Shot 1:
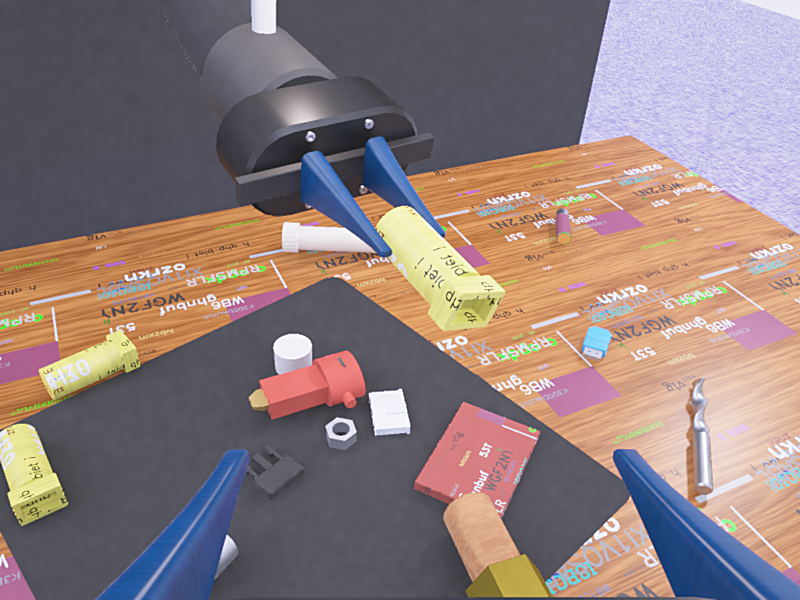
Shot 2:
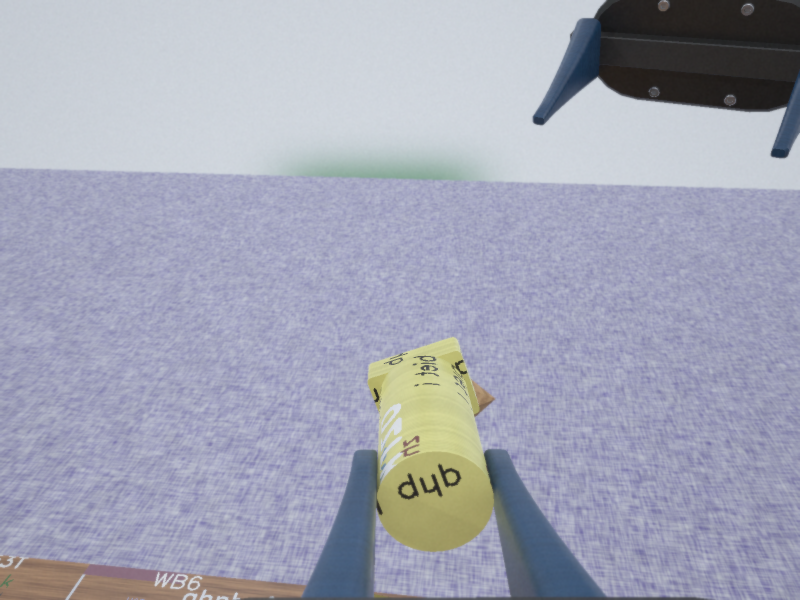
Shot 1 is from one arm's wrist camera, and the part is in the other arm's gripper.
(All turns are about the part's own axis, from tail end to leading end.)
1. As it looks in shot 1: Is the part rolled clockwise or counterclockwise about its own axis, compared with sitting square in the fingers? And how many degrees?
clockwise, 19°

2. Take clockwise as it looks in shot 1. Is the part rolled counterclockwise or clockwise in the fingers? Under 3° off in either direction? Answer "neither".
clockwise

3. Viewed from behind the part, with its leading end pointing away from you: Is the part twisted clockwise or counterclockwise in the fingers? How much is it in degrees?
counterclockwise, 19°
